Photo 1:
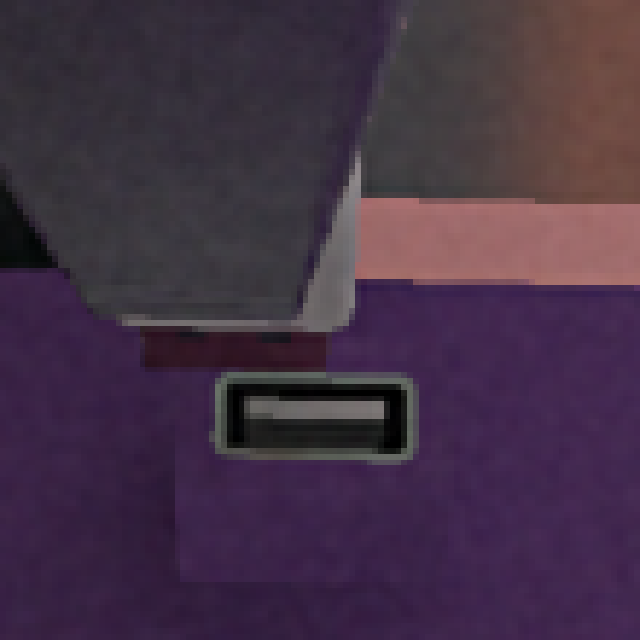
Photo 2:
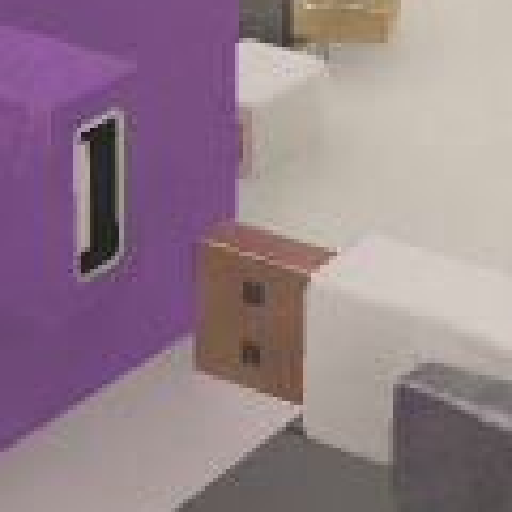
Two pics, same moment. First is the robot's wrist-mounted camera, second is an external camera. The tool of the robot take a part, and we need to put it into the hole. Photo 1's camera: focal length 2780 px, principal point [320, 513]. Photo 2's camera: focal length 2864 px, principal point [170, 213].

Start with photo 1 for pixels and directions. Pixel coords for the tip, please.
[236, 340]

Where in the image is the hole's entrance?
[315, 416]

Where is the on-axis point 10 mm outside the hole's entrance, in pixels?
[317, 354]

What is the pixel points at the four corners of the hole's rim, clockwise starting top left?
[225, 380], [407, 384], [406, 453], [222, 449]

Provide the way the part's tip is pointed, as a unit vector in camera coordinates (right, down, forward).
[-0.02, 0.35, 0.94]

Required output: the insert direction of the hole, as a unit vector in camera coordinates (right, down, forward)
[-0.02, 0.38, 0.93]

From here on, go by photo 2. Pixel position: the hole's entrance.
[98, 196]

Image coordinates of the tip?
[208, 294]

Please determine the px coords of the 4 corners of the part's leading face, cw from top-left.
[193, 236], [225, 216], [223, 349], [192, 370]

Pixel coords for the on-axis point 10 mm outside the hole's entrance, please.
[197, 227]

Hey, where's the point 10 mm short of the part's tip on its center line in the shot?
[313, 327]

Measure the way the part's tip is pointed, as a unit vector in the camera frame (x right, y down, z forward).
[-0.82, -0.25, 0.52]

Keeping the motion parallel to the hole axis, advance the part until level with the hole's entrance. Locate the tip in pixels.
[97, 256]

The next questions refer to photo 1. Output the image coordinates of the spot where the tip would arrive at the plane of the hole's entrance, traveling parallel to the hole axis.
[237, 411]

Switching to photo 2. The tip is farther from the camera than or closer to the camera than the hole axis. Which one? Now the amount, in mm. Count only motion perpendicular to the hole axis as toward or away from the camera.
3 mm farther

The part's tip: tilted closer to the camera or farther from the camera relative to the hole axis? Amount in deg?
1° closer

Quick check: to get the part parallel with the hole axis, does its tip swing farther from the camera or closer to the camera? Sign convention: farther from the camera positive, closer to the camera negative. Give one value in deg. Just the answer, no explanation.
1

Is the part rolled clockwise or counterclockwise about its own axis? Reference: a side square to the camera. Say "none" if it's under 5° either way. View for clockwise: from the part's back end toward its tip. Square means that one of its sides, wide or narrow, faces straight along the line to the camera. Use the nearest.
counterclockwise

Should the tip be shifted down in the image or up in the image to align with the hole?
up
